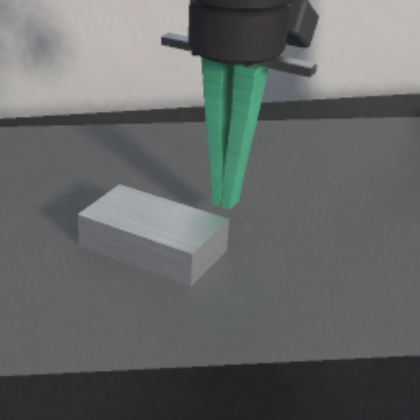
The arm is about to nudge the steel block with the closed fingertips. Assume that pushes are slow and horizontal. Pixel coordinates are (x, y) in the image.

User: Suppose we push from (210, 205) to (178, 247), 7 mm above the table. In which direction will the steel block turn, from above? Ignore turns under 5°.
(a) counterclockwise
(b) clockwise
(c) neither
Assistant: b
